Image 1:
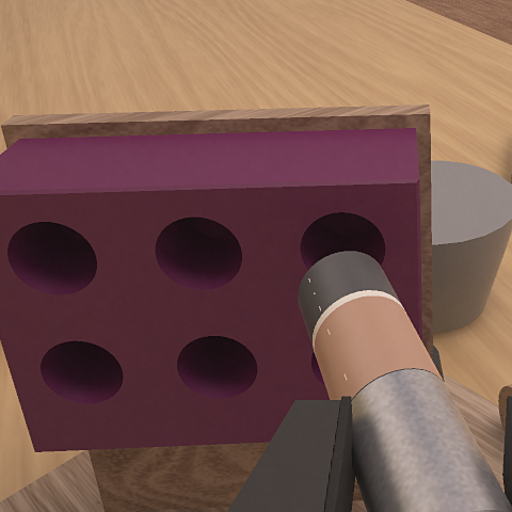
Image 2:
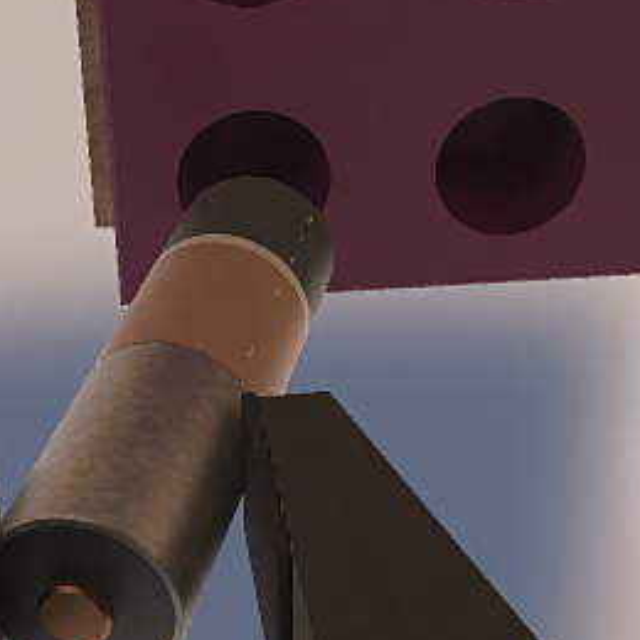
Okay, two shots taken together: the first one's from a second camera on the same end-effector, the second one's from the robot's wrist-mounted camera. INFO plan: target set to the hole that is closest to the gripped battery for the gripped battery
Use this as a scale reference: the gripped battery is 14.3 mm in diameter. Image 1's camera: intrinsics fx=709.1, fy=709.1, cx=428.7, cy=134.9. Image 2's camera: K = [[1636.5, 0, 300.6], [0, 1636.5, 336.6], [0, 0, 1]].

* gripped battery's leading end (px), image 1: [341, 288]
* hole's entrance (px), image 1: [343, 249]
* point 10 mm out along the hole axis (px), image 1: [338, 282]
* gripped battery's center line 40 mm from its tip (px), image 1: [428, 488]
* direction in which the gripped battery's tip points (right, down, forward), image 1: [-0.35, -0.37, 0.86]
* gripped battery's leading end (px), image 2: [257, 246]
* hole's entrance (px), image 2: [254, 181]
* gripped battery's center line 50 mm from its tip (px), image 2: [79, 605]
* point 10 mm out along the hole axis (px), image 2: [262, 230]
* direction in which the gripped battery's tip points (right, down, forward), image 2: [0.21, -0.51, 0.83]
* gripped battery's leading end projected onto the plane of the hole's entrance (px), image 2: [247, 185]
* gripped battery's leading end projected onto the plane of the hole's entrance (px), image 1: [346, 247]
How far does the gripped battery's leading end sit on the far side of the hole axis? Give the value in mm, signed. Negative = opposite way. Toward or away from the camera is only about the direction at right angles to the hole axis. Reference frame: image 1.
-0.5
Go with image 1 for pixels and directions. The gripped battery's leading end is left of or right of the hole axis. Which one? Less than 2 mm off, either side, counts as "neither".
neither
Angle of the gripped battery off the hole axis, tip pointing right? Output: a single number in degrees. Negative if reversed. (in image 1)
-18
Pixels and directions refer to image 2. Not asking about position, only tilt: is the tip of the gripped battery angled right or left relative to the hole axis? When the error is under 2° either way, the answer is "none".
right
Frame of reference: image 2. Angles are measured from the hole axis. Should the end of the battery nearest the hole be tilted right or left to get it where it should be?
left
